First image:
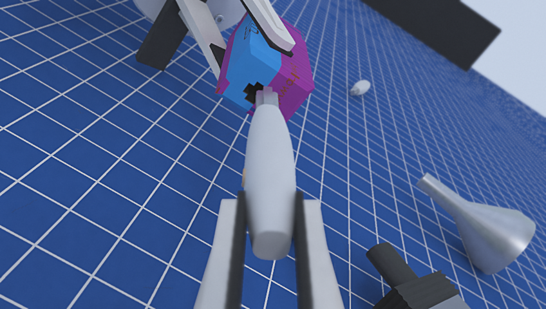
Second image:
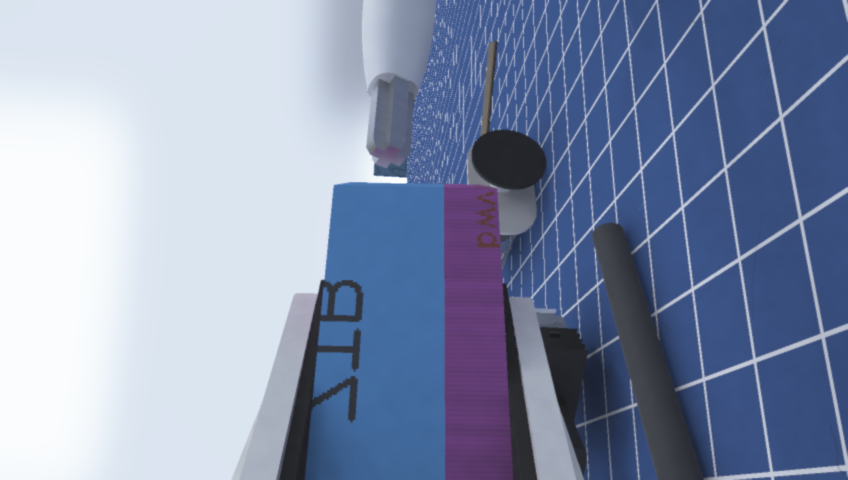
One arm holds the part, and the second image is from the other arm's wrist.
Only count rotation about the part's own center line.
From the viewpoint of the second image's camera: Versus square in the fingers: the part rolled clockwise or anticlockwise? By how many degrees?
7 deg anticlockwise
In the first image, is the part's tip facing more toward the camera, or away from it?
away
